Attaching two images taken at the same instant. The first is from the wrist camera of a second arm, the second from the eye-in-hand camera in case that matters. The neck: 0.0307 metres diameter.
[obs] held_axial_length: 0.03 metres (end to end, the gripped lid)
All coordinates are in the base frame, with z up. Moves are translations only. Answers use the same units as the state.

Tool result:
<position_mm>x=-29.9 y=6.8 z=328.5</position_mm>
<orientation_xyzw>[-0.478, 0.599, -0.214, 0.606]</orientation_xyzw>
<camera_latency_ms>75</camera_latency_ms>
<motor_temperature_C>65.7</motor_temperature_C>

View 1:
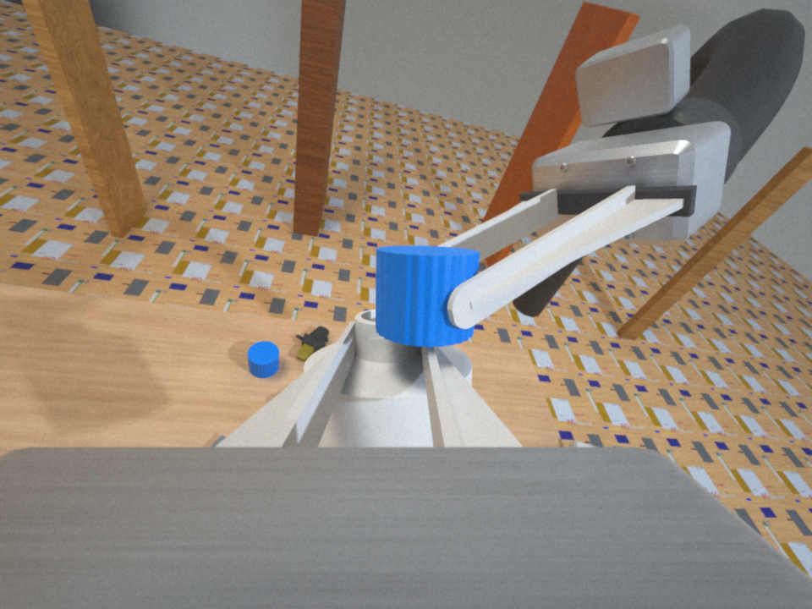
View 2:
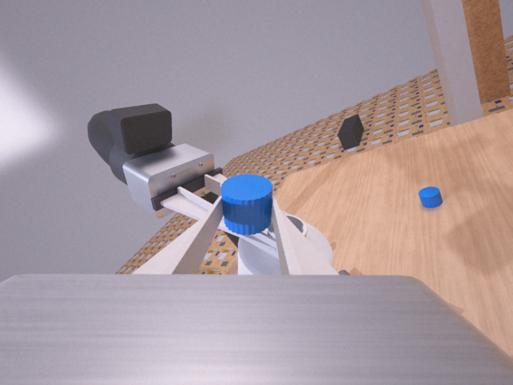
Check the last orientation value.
[-0.478, 0.599, -0.214, 0.606]
